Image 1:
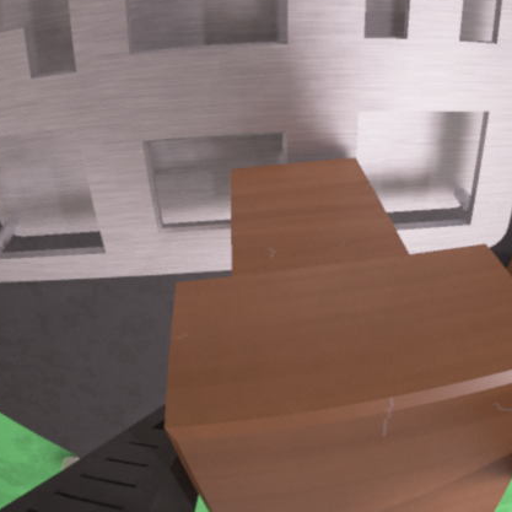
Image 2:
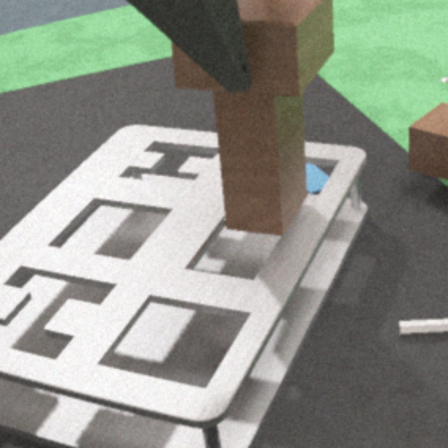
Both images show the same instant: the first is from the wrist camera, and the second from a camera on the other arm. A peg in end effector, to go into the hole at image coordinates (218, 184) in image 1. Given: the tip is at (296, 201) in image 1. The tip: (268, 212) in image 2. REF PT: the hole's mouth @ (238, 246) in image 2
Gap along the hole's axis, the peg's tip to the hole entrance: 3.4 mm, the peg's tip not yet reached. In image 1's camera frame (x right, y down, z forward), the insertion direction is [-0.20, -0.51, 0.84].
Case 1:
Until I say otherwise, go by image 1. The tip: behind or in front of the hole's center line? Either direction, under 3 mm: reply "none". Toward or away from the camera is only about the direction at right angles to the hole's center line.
behind

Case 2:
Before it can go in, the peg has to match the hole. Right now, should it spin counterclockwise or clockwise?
clockwise

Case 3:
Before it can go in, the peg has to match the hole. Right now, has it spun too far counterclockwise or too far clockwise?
counterclockwise

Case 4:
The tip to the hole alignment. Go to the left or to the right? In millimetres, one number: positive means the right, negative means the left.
-20.5

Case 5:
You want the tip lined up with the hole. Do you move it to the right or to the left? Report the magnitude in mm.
20.5 mm left

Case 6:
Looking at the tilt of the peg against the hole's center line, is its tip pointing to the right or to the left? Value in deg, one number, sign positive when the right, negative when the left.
-2

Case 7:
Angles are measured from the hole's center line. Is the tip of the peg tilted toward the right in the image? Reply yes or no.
no
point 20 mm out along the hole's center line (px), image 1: (212, 224)
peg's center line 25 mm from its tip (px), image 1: (309, 256)
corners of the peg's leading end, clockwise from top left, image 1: (230, 169), (355, 157), (355, 230), (240, 244)
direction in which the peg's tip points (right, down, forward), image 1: [-0.24, -0.50, 0.83]
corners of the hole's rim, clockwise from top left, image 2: (224, 217), (285, 226), (253, 278), (187, 267)
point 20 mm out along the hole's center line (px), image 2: (232, 200)
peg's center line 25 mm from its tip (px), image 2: (263, 153)
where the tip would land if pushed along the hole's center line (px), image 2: (268, 219)
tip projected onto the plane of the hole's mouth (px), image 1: (295, 195)
